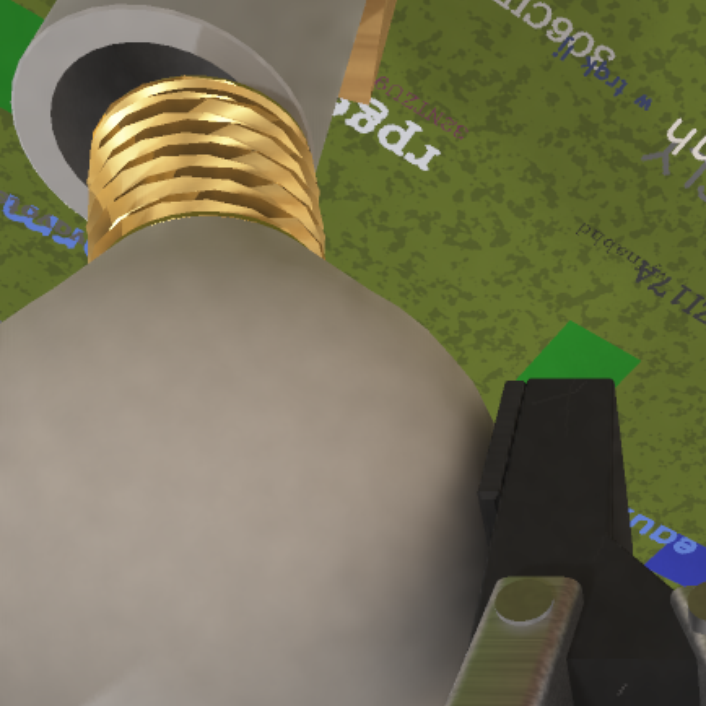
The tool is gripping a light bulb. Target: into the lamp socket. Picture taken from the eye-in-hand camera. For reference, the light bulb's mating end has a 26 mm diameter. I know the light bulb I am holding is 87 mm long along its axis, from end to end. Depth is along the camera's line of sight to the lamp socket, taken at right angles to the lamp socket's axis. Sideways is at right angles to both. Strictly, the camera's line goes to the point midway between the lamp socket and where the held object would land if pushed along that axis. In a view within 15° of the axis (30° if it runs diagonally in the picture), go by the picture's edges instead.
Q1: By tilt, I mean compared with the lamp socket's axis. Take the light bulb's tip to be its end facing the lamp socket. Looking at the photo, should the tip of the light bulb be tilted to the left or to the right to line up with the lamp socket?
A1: To the right.
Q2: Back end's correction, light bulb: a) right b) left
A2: b
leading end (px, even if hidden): (203, 157)
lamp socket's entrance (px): (166, 140)
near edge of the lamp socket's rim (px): (200, 57)
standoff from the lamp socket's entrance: 0.0041 m
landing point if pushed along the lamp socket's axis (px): (211, 139)
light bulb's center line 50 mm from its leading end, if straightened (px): (92, 435)
